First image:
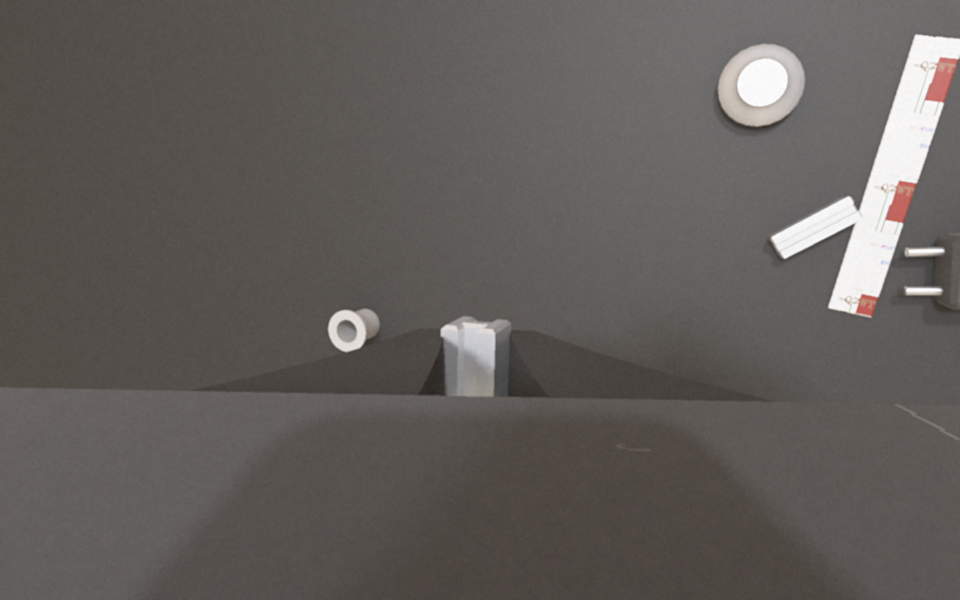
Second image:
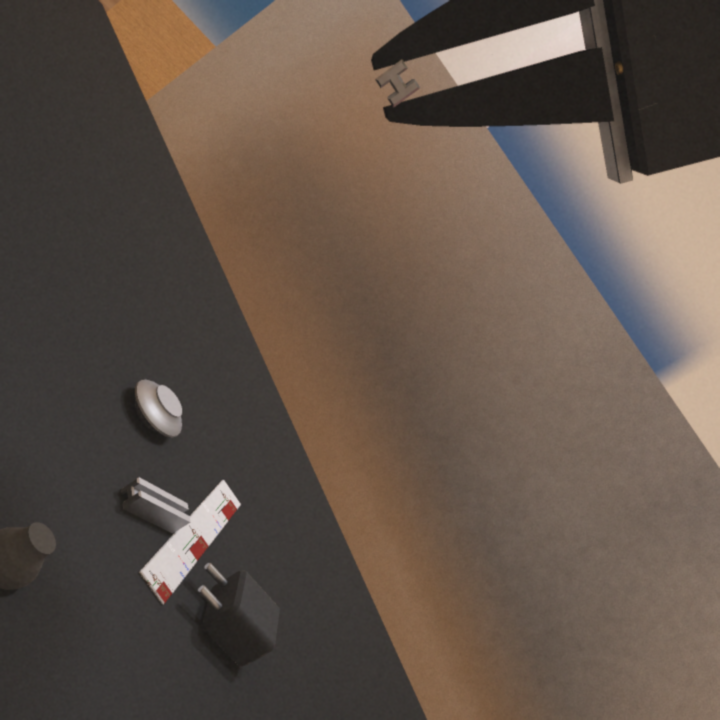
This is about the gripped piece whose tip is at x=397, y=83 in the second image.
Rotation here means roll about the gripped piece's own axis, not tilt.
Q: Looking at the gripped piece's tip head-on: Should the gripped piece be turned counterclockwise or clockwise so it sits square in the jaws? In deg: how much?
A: clockwise, 19.6°
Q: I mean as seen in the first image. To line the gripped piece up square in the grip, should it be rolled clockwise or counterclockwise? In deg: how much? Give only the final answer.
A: counterclockwise, 19.6°
